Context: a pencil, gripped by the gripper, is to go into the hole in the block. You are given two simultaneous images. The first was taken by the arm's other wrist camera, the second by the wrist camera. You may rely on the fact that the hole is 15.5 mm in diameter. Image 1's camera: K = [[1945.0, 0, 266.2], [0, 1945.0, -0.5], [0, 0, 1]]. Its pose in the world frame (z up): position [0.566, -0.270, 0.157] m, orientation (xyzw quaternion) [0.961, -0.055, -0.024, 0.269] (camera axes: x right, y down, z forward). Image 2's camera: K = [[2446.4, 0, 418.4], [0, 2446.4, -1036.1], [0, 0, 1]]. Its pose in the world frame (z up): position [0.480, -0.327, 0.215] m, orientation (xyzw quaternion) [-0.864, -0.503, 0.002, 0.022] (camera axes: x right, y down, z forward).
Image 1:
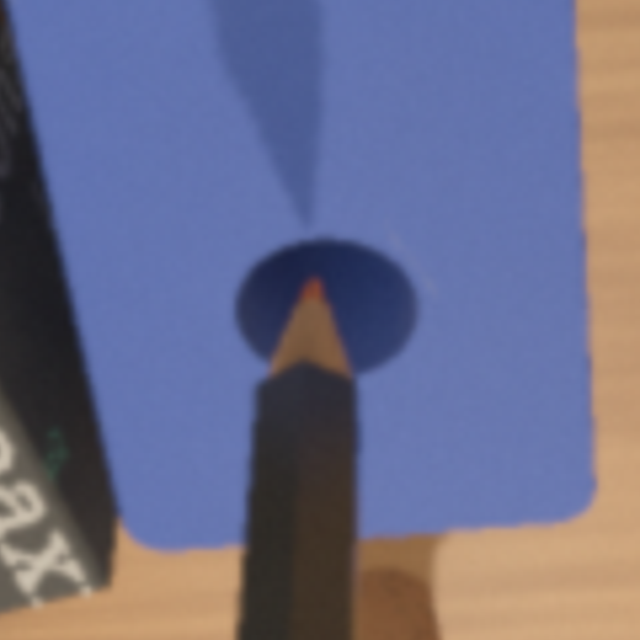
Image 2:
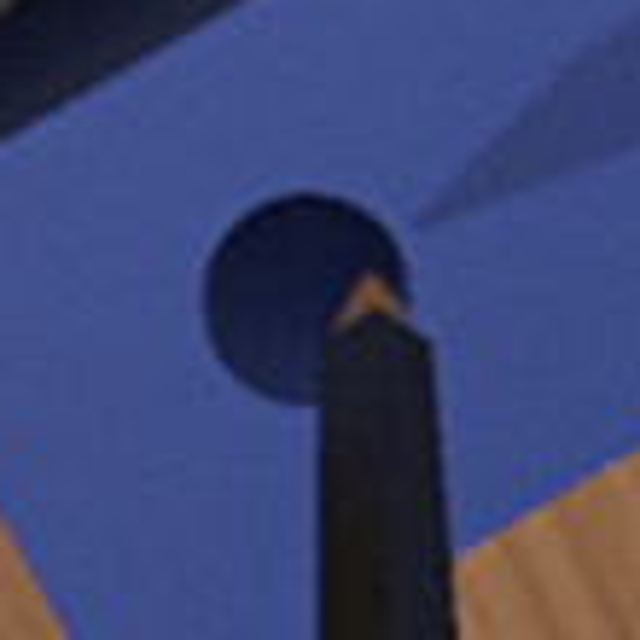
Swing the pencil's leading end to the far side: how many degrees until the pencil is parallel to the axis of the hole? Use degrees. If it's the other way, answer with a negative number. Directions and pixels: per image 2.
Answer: -2.4
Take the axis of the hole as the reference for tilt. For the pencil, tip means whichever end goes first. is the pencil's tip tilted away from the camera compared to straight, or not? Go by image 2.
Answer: yes
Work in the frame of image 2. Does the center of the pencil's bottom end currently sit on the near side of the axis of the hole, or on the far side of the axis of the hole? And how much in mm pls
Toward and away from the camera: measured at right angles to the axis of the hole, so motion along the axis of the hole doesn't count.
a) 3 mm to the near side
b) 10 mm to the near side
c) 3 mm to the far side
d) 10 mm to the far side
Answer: a
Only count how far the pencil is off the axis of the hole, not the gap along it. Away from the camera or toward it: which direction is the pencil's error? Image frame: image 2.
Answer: Toward the camera.
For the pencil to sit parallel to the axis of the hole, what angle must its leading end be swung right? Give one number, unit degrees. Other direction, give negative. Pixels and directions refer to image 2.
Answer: 1.0
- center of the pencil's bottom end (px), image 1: [313, 284]
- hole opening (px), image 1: [326, 311]
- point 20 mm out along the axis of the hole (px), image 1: [328, 486]
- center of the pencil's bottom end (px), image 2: [370, 276]
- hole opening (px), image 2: [306, 299]
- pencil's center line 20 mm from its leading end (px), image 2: [376, 418]
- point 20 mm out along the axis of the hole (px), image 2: [298, 454]
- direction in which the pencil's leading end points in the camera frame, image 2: [-0.04, 0.08, 1.00]
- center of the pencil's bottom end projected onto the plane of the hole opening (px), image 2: [370, 254]
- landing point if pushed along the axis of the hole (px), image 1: [313, 258]
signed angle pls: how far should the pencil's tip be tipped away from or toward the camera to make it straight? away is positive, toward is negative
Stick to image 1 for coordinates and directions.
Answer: -2.0°
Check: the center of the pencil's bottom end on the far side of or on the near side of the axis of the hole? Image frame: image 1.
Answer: near side
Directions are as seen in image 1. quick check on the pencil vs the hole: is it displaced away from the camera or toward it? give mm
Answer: toward the camera, 6 mm
